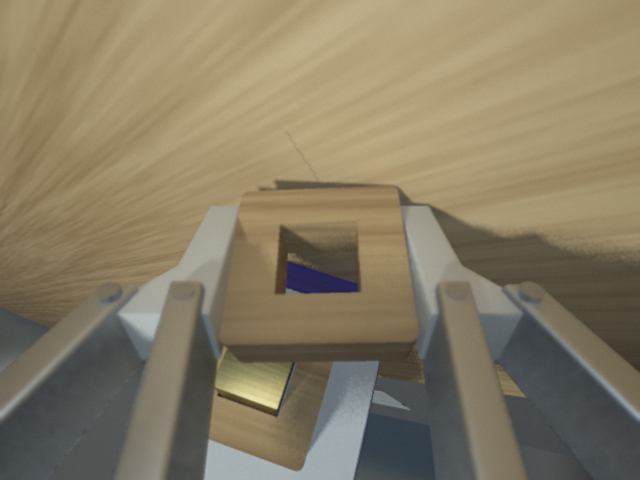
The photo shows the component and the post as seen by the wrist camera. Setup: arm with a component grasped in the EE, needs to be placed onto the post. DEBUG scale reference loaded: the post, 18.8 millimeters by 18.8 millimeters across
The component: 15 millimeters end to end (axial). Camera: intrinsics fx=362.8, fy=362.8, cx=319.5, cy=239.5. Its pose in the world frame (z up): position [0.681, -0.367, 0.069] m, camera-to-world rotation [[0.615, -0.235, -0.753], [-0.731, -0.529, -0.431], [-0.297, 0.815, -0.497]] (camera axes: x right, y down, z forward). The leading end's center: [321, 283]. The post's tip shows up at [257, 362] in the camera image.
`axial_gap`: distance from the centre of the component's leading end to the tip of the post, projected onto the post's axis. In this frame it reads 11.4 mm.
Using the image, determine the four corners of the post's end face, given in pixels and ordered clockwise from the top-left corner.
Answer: [239, 320], [299, 341], [276, 409], [210, 385]

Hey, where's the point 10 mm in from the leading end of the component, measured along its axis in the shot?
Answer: [319, 266]

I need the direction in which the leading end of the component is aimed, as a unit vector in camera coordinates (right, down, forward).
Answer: [0.07, 0.54, 0.84]

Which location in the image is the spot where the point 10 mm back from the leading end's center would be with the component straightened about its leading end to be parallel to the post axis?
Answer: [326, 268]

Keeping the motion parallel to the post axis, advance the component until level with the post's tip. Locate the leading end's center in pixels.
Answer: [317, 297]

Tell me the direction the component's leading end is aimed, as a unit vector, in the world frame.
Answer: [-0.72, -0.70, 0.01]

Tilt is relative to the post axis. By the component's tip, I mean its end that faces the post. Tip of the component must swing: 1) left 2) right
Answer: 1

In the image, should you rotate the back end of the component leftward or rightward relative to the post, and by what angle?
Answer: Rightward, 10°

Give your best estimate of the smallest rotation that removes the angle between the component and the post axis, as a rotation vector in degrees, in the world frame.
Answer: [0, 0, -10]

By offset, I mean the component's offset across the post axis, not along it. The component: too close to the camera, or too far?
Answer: Too far

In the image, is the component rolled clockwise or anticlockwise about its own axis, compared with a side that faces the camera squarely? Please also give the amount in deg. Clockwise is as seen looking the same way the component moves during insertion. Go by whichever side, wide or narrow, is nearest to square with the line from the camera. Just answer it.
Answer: 7° clockwise

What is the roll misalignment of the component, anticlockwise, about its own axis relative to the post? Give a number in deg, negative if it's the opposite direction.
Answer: 17

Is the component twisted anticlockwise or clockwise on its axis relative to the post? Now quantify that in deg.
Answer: 17° anticlockwise

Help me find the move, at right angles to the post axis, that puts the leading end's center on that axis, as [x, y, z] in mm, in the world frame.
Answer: [-5.7, 8.5, 23.9]
